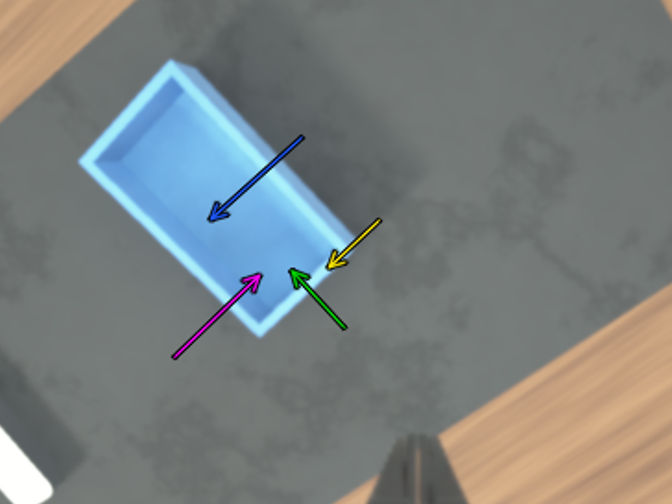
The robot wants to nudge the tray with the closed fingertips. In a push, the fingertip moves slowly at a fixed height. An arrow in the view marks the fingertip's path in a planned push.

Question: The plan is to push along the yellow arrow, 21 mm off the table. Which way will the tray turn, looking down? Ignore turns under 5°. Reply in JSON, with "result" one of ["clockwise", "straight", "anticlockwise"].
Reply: {"result": "clockwise"}
